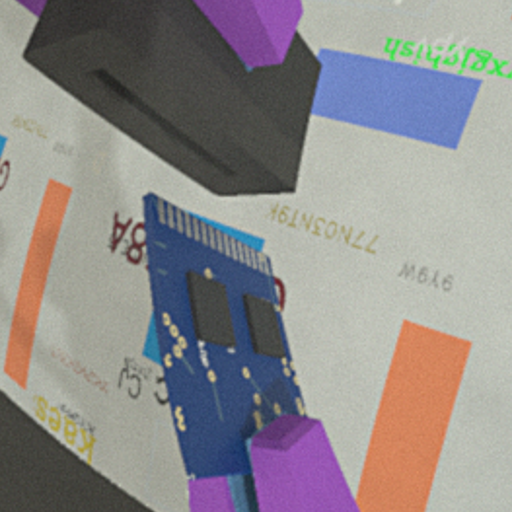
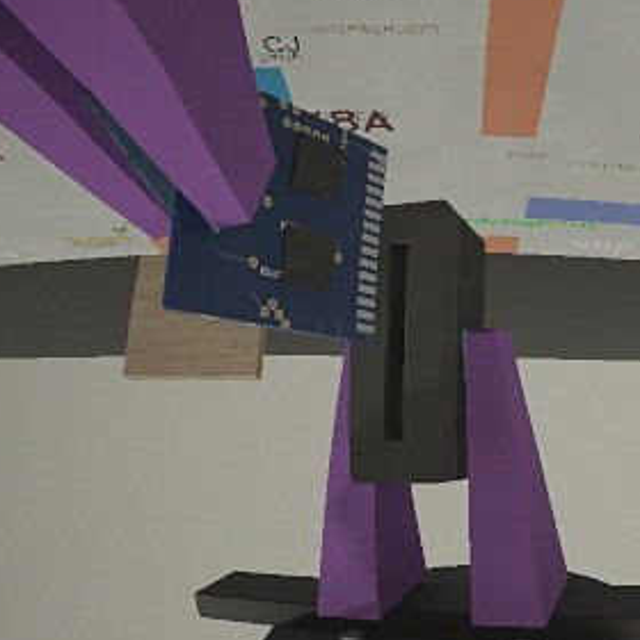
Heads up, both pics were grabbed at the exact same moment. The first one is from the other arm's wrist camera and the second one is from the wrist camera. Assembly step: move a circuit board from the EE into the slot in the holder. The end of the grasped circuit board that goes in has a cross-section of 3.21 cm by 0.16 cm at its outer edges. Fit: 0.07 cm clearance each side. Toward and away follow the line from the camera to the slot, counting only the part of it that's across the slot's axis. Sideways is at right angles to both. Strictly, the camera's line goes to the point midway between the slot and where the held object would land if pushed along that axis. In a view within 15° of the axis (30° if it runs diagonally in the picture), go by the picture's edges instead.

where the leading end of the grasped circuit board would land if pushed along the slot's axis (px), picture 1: [224, 172]
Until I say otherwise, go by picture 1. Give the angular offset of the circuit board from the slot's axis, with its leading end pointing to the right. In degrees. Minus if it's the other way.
-16
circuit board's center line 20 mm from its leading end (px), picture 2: [276, 211]
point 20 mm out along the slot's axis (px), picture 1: [141, 279]
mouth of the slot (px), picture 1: [172, 133]
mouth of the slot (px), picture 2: [395, 339]
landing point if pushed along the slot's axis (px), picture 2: [398, 258]
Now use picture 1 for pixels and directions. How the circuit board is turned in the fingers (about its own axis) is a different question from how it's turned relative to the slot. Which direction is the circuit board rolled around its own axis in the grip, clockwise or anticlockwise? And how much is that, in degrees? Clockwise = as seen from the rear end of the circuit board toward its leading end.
0 degrees
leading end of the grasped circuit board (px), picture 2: [376, 243]
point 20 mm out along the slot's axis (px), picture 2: [340, 317]
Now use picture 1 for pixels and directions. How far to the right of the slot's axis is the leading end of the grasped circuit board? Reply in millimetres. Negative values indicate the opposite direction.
9
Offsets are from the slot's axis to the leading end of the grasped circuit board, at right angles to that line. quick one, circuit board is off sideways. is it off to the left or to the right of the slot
to the right
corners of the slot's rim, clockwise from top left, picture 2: [392, 243], [407, 241], [402, 440], [386, 440]
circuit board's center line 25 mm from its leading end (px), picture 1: [244, 393]
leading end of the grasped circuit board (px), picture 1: [213, 229]
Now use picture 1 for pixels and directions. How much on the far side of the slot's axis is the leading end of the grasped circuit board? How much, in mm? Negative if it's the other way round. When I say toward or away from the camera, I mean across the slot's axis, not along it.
10
